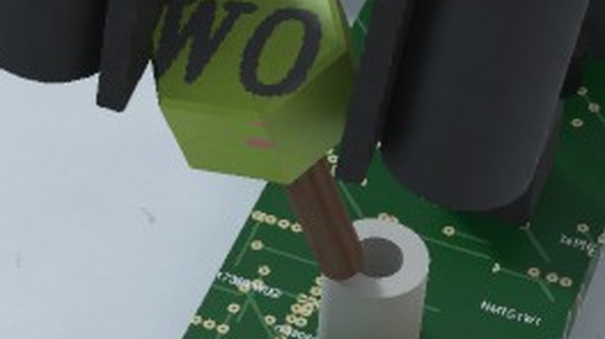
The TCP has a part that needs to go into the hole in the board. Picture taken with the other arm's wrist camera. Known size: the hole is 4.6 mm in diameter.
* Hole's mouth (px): [376, 257]
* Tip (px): [341, 259]
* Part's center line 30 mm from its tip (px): [248, 46]
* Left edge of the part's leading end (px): [318, 261]
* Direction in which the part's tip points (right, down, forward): [0.28, 0.52, 0.80]
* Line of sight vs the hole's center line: 42 deg
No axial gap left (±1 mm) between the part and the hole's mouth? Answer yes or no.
Yes
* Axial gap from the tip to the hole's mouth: 1 mm
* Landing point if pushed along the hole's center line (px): [341, 266]
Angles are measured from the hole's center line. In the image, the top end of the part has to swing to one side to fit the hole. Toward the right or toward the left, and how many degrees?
Toward the right, 16°
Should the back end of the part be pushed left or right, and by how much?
Right, 16°
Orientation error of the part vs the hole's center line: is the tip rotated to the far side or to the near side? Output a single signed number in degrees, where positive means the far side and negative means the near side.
10
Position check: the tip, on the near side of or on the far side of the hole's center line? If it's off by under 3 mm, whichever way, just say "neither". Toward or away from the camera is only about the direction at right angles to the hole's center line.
neither
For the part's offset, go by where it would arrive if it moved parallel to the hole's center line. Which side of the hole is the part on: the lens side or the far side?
the lens side
